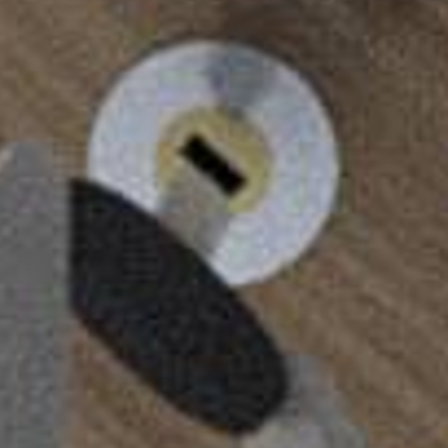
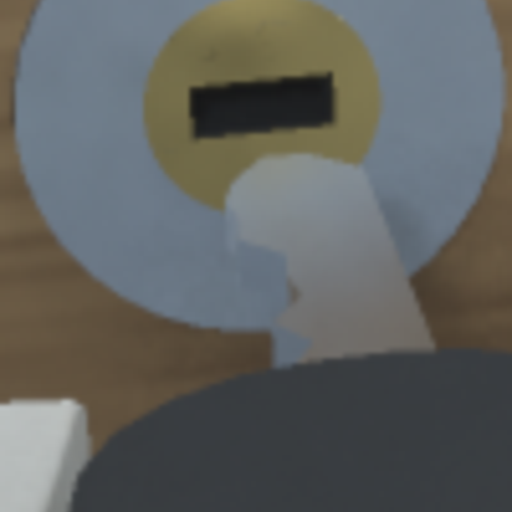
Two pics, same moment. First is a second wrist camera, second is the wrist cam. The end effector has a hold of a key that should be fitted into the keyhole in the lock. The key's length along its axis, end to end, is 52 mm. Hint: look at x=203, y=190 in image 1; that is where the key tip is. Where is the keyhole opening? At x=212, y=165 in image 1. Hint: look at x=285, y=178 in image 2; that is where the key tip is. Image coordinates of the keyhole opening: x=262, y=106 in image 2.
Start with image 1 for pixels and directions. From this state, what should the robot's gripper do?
It's lined up and straight, so slide it straight in.
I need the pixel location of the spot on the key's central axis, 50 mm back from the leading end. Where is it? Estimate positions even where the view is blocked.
x=147, y=346
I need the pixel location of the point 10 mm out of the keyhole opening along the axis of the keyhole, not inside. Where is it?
x=205, y=187
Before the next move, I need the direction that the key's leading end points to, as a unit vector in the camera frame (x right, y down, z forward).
[0.11, -0.17, 0.98]
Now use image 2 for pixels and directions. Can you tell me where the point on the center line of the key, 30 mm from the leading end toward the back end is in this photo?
x=367, y=431
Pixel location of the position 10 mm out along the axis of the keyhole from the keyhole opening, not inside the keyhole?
x=283, y=168
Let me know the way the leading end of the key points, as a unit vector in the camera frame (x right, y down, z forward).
[-0.16, -0.33, 0.93]
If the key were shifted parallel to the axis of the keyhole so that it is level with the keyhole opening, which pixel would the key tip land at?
x=262, y=105
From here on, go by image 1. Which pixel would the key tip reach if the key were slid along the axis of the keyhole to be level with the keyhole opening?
x=212, y=166
